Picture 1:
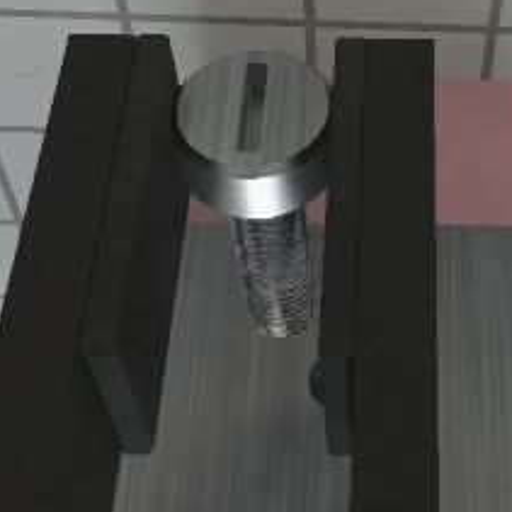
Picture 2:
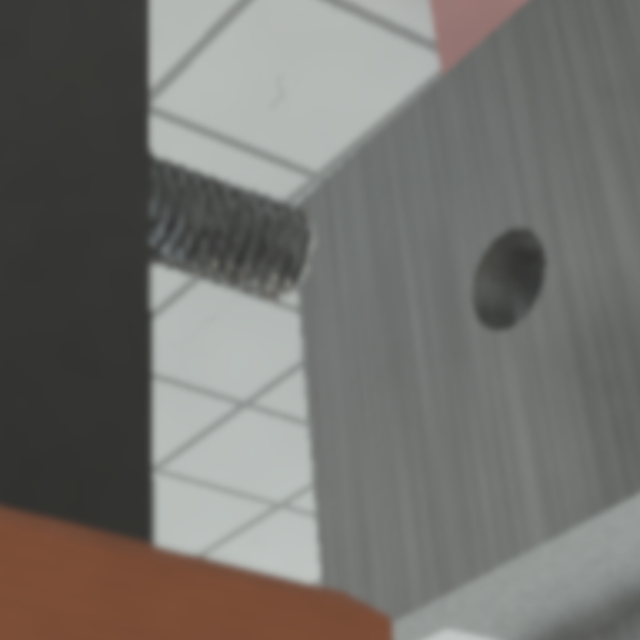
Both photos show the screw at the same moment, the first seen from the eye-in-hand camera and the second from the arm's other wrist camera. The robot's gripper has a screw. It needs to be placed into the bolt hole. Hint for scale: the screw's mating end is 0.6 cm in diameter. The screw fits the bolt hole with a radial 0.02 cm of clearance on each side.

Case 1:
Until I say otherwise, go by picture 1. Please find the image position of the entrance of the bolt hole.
(341, 379)

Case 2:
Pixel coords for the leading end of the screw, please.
(282, 310)

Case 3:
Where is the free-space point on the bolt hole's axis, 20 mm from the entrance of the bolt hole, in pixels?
(333, 265)

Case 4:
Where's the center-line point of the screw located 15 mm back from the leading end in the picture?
(267, 209)

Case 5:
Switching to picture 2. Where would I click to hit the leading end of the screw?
(288, 255)

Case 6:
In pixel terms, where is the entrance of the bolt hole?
(507, 279)

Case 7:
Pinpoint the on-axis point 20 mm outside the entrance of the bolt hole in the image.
(226, 177)

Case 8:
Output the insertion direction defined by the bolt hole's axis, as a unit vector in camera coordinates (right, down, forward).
[0.86, 0.30, 0.41]

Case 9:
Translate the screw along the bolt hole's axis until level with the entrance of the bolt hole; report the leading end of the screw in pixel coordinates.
(456, 313)

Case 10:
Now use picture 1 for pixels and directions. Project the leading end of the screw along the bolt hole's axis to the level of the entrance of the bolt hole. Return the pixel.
(292, 377)

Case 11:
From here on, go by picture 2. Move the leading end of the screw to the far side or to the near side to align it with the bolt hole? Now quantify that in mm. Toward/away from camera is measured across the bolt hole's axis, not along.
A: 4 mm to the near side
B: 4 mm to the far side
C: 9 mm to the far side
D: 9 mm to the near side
A

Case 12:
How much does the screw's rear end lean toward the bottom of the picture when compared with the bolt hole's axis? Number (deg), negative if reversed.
0

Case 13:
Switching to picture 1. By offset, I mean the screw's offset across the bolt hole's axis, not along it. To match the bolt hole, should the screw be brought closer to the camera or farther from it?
Closer

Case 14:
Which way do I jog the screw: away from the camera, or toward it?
toward
